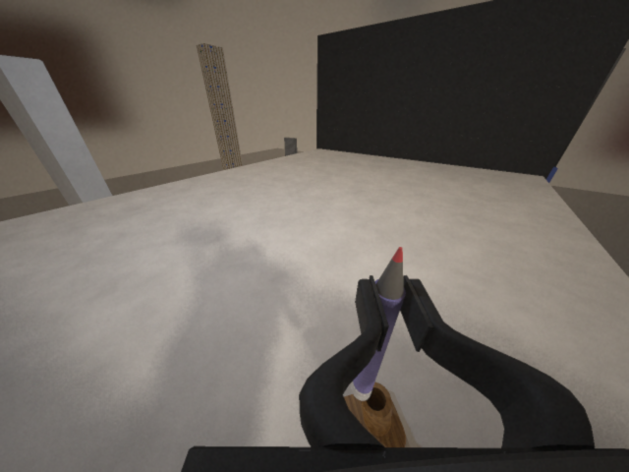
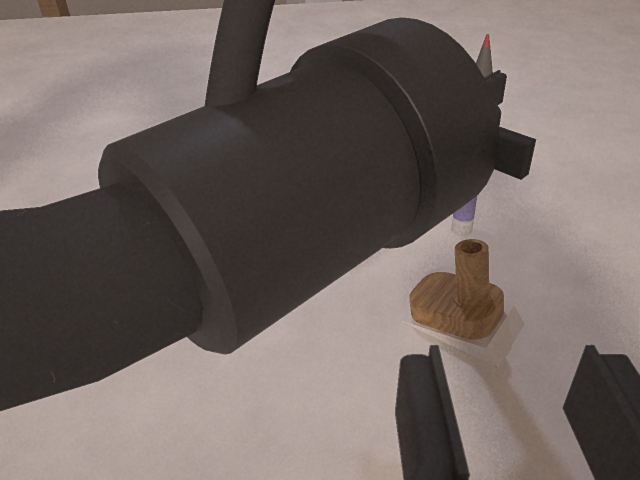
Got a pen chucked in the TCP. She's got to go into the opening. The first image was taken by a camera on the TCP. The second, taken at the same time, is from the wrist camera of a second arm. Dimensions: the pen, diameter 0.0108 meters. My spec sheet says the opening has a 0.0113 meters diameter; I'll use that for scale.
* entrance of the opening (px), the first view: [375, 398]
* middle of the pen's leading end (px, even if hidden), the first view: [360, 389]
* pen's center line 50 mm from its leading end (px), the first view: [374, 342]
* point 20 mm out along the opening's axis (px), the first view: [374, 383]
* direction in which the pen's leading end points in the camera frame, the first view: [0.01, 0.83, 0.56]
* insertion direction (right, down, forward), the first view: [0.19, 0.82, 0.54]
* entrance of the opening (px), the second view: [471, 247]
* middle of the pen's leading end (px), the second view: [461, 230]
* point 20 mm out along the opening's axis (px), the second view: [470, 214]
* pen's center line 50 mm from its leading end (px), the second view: [472, 147]
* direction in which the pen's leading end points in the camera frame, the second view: [0.06, 0.77, 0.63]
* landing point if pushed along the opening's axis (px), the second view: [461, 241]
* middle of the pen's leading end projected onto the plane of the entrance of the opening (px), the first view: [361, 394]
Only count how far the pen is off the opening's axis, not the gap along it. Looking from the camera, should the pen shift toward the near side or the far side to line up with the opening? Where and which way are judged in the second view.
Near side
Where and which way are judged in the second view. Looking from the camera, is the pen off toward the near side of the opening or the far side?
Far side
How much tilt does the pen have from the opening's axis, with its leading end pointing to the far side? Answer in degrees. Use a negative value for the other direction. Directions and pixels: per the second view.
7
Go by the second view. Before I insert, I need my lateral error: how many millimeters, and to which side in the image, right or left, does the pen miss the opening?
5 mm, left
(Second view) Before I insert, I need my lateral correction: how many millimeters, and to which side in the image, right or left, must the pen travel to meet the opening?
5 mm, right
